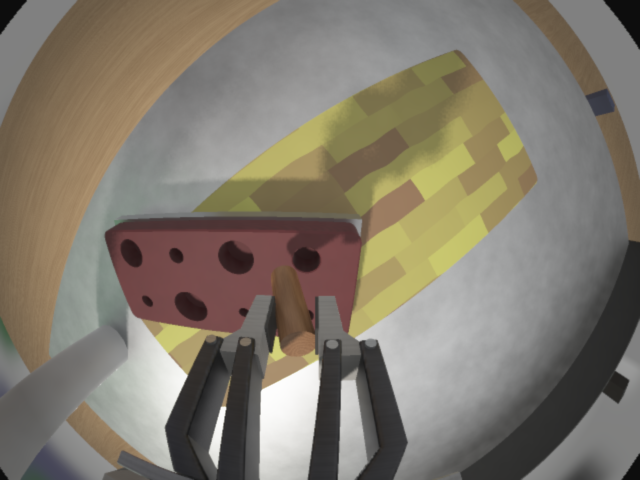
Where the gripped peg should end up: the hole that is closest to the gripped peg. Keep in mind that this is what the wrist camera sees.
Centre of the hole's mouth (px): (306, 260)
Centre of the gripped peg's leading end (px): (284, 277)
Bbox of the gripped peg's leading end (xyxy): [270, 265, 297, 288]
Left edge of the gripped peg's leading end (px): (270, 276)
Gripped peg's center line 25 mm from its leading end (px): (289, 300)
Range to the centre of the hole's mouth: 17.4 cm
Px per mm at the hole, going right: 1.4
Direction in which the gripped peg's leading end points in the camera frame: [-0.22, -0.43, 0.87]
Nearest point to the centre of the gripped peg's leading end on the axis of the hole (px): (305, 278)
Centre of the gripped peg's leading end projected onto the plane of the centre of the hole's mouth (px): (287, 259)
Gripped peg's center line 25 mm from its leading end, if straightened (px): (279, 300)
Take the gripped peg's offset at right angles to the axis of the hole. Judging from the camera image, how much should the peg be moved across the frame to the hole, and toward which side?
13.6 mm toward the right
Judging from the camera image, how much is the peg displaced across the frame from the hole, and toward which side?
13.6 mm toward the left
